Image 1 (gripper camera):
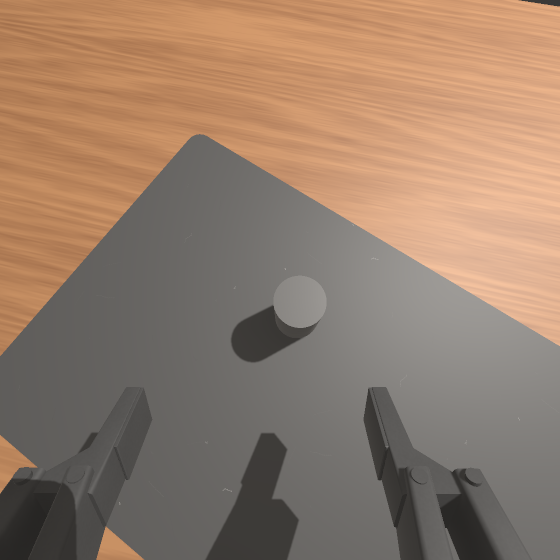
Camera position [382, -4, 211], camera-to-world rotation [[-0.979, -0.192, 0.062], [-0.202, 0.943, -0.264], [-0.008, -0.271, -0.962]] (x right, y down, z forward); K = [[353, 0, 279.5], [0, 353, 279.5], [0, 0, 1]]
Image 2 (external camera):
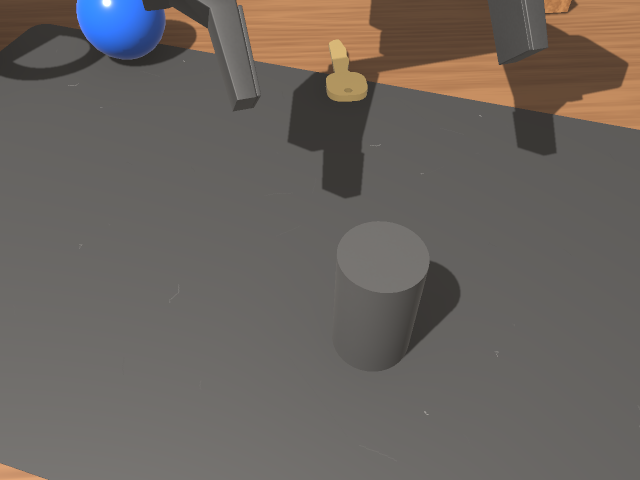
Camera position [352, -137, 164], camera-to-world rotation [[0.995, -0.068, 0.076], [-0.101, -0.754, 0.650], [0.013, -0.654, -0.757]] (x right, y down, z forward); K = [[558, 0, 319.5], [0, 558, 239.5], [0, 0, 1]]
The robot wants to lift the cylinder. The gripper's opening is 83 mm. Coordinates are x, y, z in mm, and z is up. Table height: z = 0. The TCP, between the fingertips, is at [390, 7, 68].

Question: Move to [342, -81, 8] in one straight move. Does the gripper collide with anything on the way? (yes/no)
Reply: yes

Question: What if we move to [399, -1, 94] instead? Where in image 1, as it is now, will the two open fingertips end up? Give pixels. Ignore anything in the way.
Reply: [96, 377] and [357, 377]
